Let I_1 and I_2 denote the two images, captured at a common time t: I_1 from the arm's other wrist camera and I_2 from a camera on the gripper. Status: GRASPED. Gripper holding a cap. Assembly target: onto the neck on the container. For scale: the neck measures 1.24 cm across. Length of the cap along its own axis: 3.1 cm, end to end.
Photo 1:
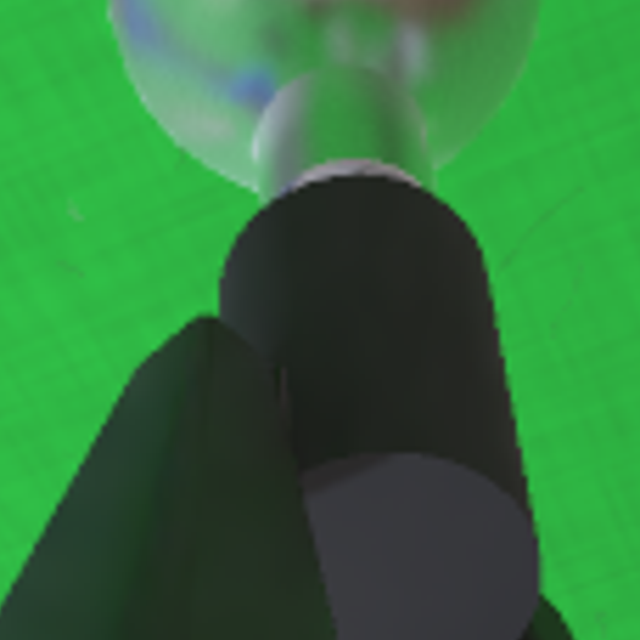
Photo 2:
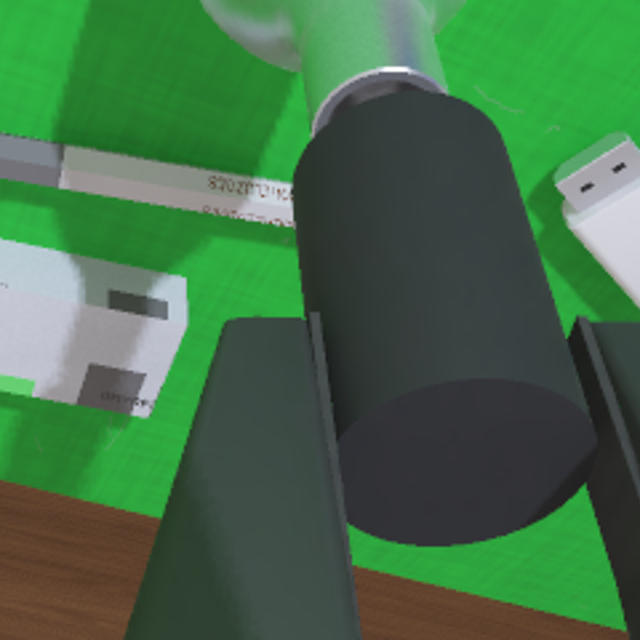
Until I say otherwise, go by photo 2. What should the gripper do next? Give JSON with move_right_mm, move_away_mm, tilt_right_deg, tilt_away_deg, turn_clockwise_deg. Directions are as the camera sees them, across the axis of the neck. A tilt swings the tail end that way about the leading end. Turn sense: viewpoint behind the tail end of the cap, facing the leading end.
{"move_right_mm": -0.4, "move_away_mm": -0.2, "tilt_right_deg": 0, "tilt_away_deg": 0, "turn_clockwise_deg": 0}
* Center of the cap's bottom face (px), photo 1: (353, 292)
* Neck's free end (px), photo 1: (351, 241)
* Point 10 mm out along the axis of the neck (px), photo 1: (360, 319)
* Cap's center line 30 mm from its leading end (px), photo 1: (382, 572)
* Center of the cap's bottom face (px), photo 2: (397, 182)
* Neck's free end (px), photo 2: (382, 131)
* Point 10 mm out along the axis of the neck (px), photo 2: (397, 203)
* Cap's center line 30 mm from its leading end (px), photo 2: (455, 458)
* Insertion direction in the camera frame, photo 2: [0.02, -0.77, 0.64]
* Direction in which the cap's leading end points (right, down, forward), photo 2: [0.02, -0.77, 0.64]
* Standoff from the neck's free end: 7 mm
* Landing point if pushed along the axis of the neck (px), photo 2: (387, 131)
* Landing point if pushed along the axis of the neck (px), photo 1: (347, 237)
